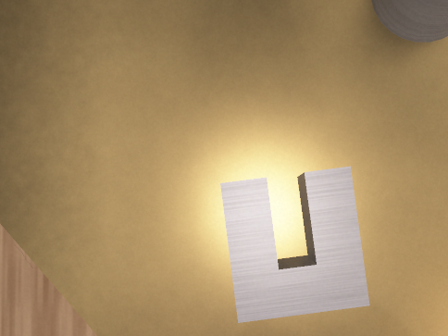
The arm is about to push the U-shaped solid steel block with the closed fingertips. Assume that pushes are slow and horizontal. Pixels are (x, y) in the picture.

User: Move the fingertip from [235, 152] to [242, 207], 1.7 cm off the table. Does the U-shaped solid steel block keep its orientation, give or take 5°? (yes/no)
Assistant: no
